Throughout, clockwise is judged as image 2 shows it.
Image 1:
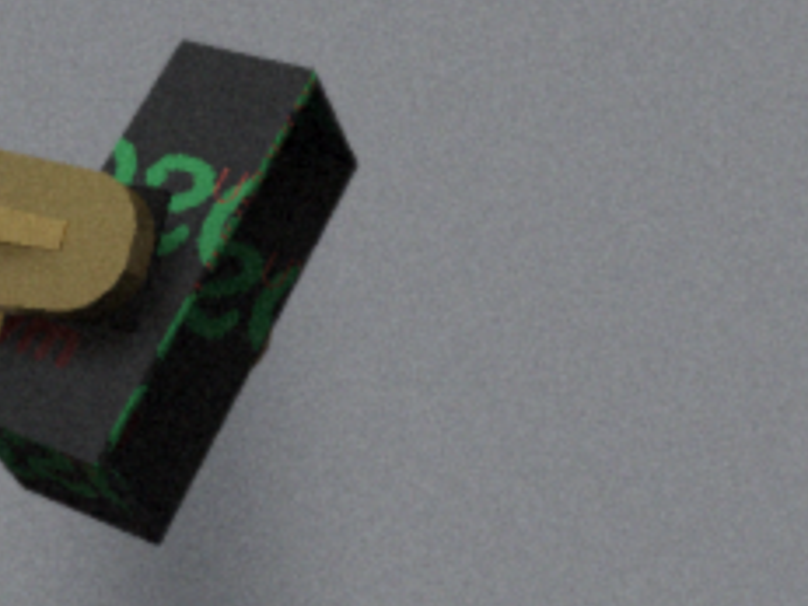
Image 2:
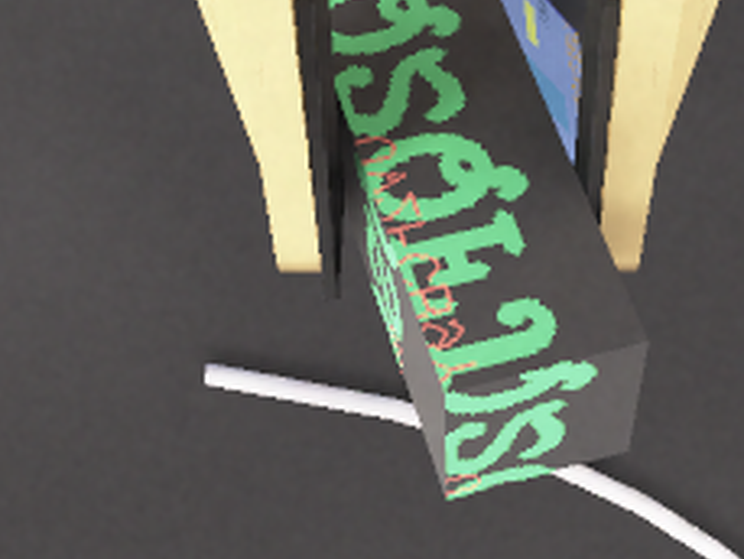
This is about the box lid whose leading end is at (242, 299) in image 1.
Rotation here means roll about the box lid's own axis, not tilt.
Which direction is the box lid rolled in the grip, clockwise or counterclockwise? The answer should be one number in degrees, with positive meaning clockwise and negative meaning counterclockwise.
-17

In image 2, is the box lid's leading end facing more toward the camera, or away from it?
away
